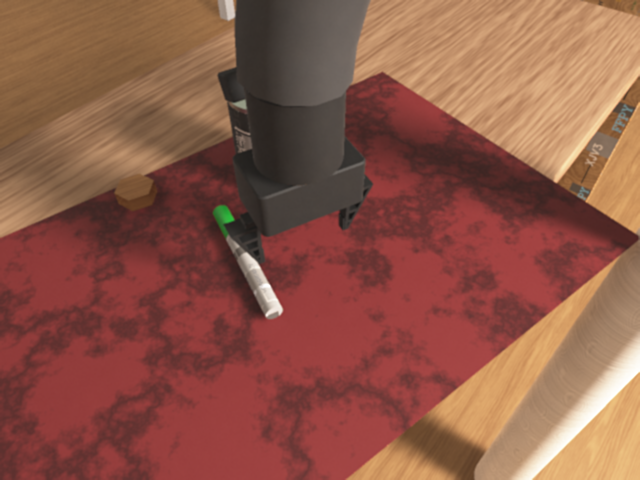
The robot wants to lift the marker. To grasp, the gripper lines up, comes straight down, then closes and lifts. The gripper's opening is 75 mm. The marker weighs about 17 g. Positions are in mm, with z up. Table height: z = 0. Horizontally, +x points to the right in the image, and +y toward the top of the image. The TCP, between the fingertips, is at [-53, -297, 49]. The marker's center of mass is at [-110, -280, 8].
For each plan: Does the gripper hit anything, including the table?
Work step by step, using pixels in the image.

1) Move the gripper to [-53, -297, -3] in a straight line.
Path of the gripper's tip: [303, 242] to [304, 278]
Height above the table: 49 mm to -3 mm
After 34 mm, a finger hits the marker at [259, 281].
Answer: Yes.
